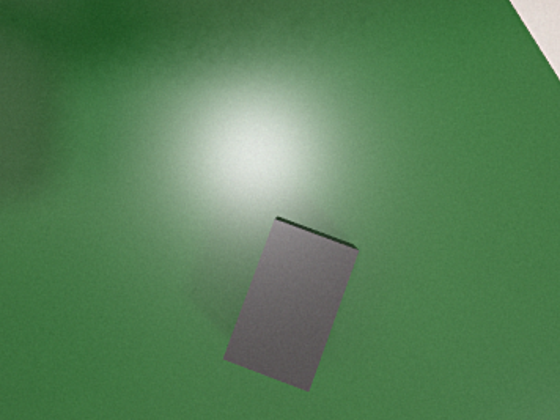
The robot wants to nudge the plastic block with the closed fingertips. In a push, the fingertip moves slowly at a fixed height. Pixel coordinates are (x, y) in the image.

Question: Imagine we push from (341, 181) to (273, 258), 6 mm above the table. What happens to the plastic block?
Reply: It slides, and turns counterclockwise by about 15° (seen from above).
